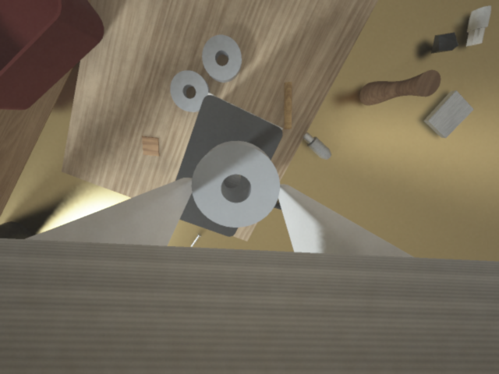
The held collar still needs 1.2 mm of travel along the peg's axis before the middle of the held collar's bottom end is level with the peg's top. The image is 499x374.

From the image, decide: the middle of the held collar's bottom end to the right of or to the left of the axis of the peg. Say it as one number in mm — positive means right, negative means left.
3.1
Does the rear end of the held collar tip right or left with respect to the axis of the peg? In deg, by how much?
0°
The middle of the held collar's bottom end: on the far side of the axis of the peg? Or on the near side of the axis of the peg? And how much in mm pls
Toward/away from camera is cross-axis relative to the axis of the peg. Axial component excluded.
0.7 mm to the near side
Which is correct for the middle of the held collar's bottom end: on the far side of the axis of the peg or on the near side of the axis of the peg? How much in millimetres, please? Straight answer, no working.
0.7 mm to the near side
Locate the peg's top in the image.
(231, 179)
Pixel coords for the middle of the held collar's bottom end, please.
(236, 179)
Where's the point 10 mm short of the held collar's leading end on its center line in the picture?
(236, 185)
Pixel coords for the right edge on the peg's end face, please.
(240, 180)
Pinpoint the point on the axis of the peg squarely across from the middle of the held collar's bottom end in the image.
(231, 180)
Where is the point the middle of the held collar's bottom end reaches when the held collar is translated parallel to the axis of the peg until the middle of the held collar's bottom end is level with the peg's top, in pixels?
(236, 179)
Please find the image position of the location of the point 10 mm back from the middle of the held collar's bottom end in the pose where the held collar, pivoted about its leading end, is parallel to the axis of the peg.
(236, 185)
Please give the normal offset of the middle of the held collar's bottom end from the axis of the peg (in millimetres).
3.2
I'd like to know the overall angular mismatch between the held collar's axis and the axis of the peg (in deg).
0
